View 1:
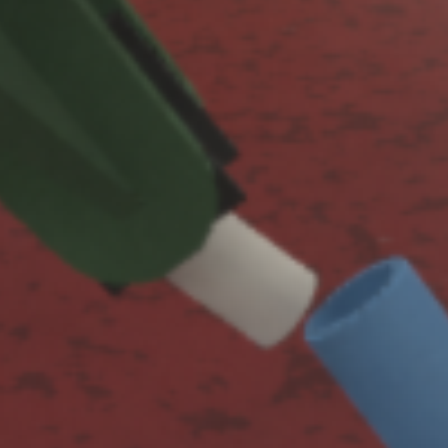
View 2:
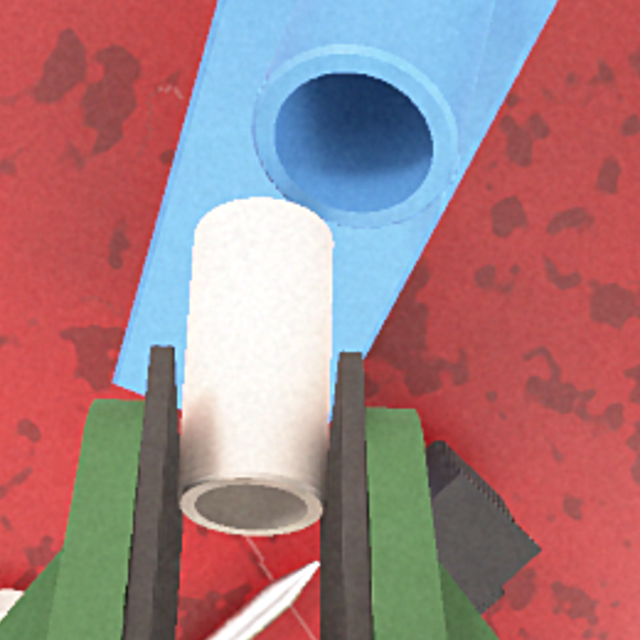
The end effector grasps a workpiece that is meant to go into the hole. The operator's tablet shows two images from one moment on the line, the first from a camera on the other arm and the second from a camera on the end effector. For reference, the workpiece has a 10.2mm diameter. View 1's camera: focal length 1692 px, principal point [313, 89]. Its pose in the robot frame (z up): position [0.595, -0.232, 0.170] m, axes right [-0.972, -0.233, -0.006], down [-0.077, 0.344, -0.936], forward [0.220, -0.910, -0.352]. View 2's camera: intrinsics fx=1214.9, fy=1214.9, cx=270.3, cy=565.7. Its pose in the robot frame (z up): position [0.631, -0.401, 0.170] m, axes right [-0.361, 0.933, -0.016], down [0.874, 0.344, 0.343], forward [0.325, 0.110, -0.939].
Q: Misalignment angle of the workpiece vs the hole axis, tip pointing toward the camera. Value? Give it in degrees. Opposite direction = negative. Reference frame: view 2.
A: 11.1
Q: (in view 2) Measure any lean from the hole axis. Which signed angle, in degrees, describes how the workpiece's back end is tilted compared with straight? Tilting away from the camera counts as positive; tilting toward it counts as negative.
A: +11.1°
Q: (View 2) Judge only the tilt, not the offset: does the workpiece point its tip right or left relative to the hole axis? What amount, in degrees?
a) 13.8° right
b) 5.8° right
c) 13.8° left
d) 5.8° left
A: c
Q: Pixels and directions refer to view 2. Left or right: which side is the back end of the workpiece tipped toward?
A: Right
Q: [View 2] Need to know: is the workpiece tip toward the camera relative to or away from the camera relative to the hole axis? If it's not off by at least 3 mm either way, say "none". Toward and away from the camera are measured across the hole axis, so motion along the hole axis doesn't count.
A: Away
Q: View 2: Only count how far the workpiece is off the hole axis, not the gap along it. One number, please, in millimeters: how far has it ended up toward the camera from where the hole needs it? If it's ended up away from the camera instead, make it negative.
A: -9.3 mm
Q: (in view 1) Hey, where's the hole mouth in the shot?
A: [353, 296]
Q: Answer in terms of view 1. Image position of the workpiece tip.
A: [286, 309]
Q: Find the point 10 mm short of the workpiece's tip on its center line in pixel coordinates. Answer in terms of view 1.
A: [220, 261]
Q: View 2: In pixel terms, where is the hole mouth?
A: [352, 145]
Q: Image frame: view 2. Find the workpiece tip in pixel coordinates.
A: [263, 242]
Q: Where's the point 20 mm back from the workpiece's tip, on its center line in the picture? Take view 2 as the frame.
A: [252, 490]
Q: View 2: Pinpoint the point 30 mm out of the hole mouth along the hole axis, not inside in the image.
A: [246, 480]
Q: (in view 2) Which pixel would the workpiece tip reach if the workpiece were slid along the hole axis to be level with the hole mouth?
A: [268, 228]
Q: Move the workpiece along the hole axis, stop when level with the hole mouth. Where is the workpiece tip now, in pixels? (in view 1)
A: [295, 320]
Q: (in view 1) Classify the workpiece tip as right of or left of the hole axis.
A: Left
